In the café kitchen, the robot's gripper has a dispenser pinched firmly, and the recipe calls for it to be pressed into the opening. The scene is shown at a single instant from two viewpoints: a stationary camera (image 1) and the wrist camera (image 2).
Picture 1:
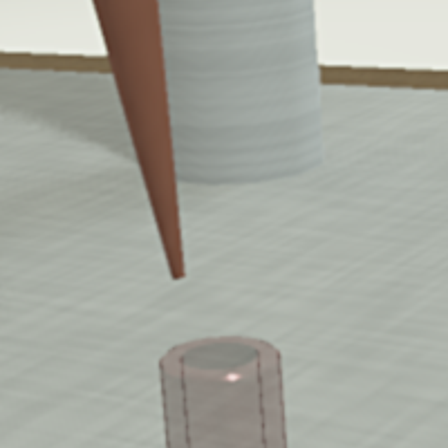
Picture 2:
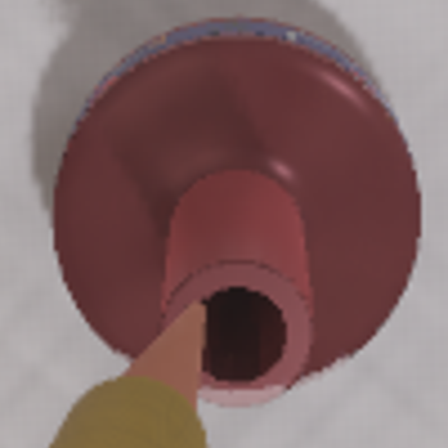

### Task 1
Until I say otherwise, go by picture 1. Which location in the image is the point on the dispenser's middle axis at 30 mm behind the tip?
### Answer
[136, 59]
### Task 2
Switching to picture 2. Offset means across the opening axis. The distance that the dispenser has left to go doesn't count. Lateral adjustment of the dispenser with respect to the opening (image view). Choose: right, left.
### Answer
Right
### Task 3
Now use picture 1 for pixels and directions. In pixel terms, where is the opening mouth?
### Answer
[219, 355]
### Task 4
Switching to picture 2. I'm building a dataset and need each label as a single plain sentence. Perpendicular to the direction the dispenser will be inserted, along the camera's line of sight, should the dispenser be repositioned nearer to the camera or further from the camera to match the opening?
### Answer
It should be repositioned further from the camera.
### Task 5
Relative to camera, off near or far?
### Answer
Near
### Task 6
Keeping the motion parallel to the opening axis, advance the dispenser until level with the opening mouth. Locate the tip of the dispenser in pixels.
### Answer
[197, 286]
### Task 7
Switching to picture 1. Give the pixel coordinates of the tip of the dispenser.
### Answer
[178, 277]
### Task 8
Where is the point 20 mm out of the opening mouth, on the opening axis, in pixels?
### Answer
[208, 209]
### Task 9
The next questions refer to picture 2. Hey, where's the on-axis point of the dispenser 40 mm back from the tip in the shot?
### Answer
[141, 430]
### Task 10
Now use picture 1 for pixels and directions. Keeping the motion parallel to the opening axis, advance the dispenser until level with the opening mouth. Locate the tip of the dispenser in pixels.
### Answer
[184, 346]
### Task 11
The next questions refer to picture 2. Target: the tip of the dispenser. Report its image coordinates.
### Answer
[196, 311]
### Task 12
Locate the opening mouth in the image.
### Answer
[237, 335]
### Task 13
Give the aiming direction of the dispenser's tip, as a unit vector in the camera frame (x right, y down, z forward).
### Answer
[0.17, -0.28, 0.94]
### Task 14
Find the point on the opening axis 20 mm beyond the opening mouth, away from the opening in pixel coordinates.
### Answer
[237, 392]
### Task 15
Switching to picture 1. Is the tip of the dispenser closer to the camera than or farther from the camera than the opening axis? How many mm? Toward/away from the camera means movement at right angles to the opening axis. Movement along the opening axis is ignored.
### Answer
Farther, 5 mm
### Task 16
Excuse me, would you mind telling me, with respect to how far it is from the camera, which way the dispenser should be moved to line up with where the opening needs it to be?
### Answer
Nearer the camera
